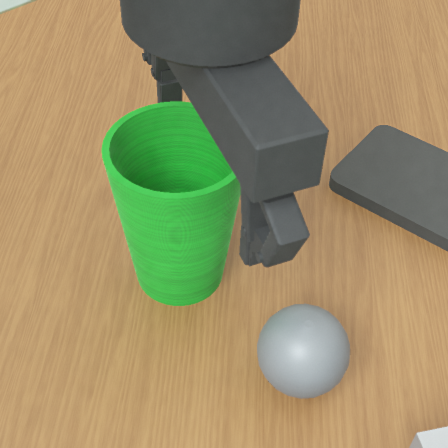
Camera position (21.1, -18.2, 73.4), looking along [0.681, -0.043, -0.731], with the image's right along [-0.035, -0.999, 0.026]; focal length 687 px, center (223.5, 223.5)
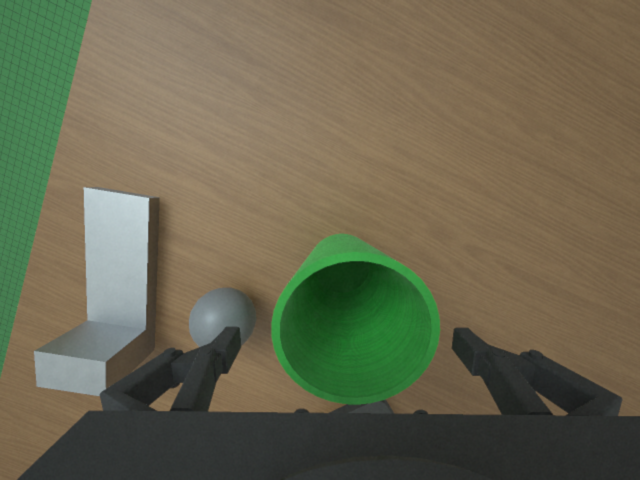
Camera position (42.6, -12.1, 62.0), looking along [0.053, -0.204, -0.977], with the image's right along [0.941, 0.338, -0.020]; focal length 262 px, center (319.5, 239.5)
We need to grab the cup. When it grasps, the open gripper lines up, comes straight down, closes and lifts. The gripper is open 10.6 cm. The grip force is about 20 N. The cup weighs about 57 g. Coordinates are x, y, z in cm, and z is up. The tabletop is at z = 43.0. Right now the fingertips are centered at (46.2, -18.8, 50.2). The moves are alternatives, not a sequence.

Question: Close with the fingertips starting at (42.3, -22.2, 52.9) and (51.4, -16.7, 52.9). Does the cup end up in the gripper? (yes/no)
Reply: no

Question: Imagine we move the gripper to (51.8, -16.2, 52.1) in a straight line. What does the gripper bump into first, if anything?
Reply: The cup

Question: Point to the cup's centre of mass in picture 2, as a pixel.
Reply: (346, 287)

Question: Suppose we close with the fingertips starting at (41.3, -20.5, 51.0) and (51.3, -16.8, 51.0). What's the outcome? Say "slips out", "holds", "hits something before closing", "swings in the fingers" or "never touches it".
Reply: holds

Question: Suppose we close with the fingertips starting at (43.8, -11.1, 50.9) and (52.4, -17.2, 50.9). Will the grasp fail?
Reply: Yes.

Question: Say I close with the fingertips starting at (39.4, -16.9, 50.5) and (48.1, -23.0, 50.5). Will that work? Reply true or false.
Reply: false

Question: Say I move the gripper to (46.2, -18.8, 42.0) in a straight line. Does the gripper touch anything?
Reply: Yes

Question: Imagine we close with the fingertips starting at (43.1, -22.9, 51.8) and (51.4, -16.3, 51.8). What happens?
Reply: It slips out as the fingers close.

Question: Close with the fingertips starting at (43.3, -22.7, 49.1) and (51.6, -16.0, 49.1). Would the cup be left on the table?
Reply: Yes.
